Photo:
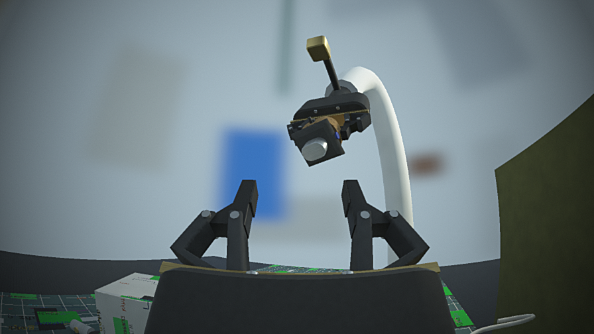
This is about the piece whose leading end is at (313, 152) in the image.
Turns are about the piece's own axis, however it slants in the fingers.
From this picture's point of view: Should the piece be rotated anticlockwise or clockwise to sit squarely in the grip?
Clockwise
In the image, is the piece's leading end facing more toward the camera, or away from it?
Toward
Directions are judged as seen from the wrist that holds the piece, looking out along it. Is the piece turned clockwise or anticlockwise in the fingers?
Clockwise
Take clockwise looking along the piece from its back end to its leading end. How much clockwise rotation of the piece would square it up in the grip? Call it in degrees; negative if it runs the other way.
-15.0
